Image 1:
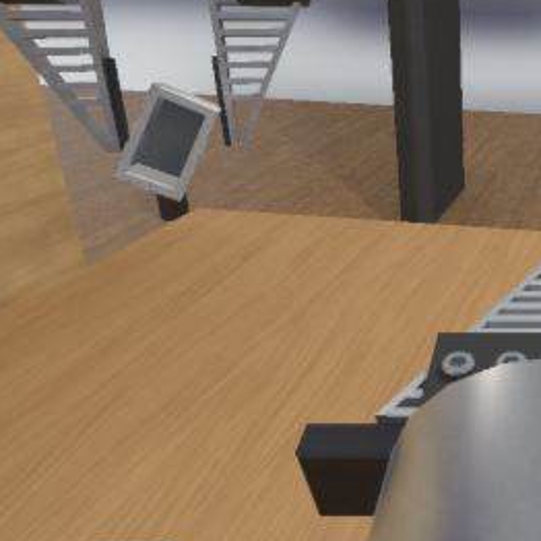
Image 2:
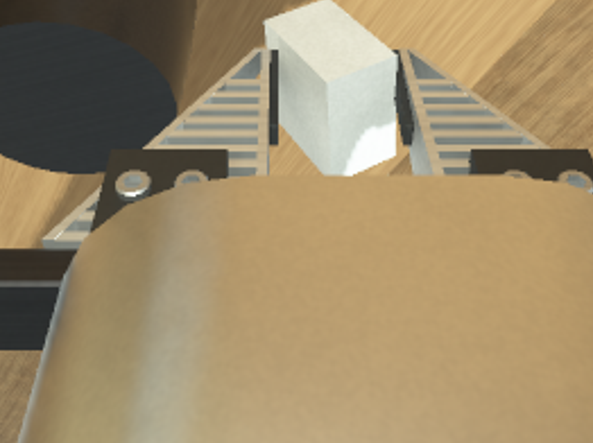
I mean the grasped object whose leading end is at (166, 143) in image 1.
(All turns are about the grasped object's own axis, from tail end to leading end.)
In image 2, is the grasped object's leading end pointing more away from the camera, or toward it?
away

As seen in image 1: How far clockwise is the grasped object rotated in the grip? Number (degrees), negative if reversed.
28
